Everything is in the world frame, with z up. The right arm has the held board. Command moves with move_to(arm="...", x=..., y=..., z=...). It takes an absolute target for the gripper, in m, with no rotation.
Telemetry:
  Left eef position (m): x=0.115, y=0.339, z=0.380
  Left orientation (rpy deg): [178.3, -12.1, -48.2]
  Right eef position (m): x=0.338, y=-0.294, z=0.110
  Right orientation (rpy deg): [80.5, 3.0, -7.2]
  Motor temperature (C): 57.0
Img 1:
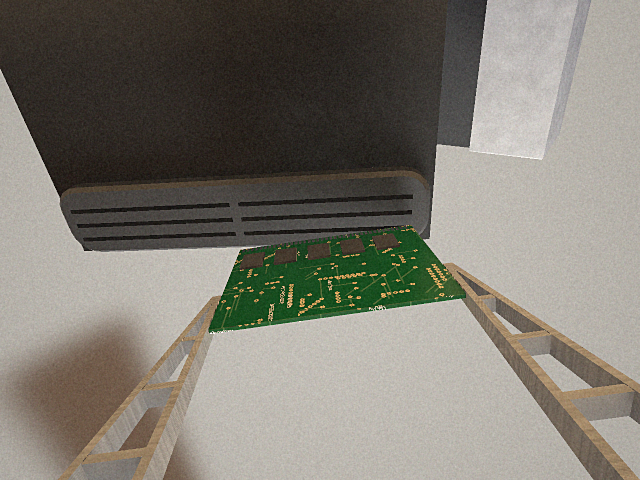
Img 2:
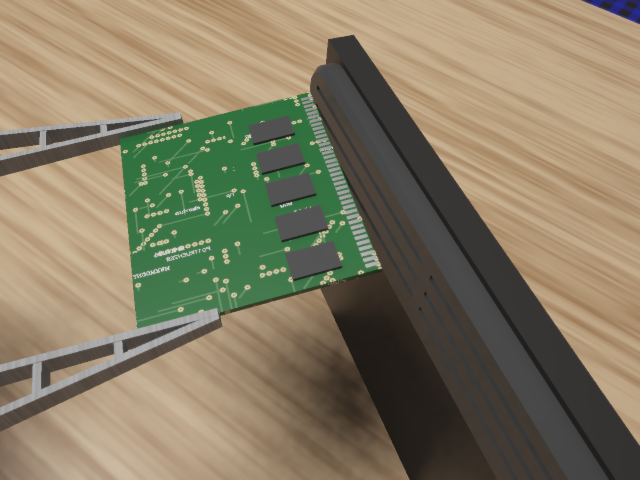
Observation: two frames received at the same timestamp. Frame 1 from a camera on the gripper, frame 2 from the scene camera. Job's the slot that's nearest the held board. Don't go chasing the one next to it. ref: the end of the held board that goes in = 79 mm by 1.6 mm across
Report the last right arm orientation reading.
[80.5, 3.0, -7.2]
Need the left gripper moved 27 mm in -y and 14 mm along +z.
move_to(arm="left", x=0.115, y=0.312, z=0.394)
